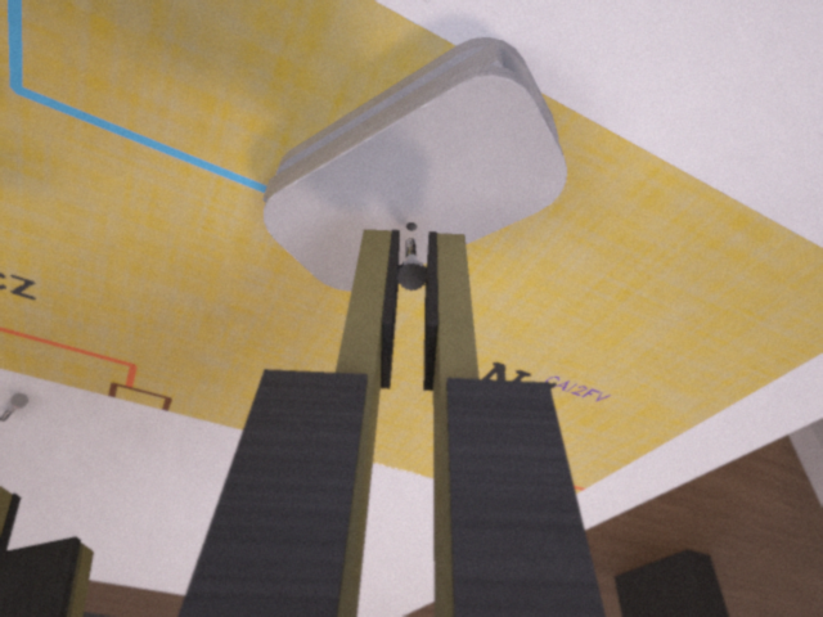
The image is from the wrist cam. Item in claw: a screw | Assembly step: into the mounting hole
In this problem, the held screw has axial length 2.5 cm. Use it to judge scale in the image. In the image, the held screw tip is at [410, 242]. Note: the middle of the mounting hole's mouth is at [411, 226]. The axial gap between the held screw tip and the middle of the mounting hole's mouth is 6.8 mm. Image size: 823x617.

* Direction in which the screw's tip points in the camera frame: [-0.03, -0.42, 0.90]
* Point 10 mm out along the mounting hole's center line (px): [410, 250]
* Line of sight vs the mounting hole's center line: 39.6°
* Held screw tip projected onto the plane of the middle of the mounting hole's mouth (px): [411, 226]
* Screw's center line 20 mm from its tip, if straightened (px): [408, 295]

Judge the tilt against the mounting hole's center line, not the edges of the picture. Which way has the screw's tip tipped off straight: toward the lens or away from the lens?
Away from the lens, by 22.5°.

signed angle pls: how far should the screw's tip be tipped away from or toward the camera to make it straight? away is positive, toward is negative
-22.5°
